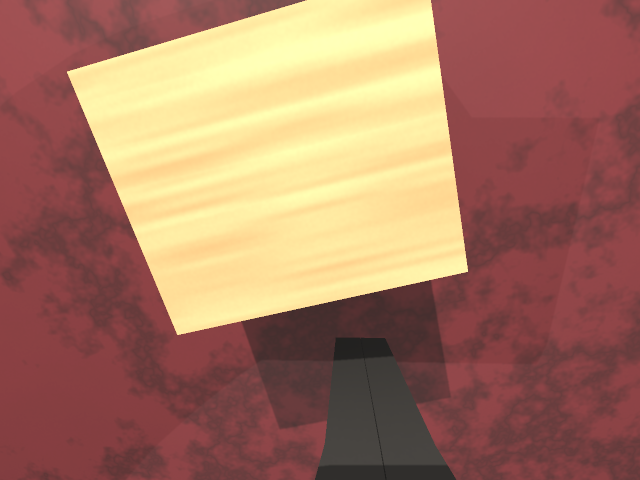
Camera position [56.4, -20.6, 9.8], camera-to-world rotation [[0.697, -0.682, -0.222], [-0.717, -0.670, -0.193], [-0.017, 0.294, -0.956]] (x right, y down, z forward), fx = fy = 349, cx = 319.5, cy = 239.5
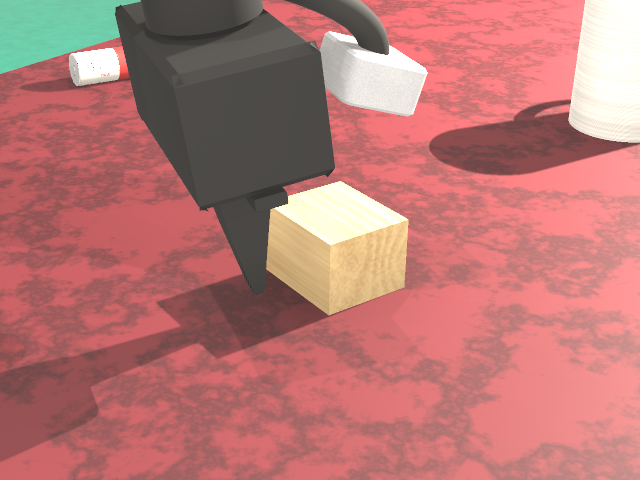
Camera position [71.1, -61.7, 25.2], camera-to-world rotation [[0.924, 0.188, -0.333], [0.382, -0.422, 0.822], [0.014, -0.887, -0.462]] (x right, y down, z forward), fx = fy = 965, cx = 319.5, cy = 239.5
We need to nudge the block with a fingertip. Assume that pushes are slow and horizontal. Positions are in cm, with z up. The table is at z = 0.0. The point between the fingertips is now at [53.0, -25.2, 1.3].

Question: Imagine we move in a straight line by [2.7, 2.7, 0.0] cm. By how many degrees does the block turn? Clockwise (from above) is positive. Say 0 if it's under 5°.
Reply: -10

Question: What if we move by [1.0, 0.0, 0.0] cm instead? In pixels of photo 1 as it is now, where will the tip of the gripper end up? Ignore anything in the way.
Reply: [384, 320]

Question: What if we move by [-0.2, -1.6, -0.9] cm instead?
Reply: [386, 361]

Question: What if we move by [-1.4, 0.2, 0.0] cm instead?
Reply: [320, 367]
